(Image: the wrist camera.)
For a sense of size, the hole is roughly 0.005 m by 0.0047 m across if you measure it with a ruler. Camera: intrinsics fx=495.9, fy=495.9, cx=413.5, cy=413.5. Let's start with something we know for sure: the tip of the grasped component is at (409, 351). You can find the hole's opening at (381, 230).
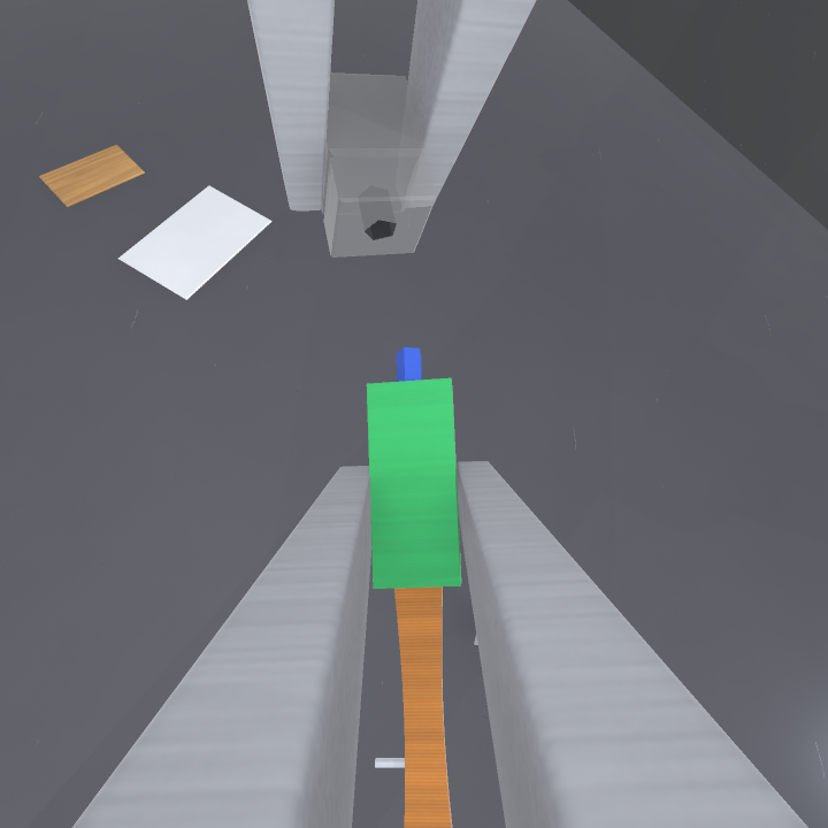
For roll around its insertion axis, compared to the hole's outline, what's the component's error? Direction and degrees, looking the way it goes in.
Counterclockwise 20°
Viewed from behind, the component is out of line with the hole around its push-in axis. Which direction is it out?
Counterclockwise
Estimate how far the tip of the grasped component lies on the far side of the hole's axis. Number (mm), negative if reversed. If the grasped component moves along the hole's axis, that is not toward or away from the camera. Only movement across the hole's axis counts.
9.1
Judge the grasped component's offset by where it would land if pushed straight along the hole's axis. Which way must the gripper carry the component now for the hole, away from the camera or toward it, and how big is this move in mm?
Toward the camera, 9.1 mm.
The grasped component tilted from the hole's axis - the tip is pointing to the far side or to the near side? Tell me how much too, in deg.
1 degree to the far side
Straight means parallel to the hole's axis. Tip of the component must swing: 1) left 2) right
1
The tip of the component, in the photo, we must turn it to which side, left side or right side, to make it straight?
left
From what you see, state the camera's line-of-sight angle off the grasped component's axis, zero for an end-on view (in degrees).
69
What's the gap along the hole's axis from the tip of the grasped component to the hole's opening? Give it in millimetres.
17.2 mm
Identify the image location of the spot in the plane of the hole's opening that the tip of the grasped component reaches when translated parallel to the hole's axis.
(388, 260)
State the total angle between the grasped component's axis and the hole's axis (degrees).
10
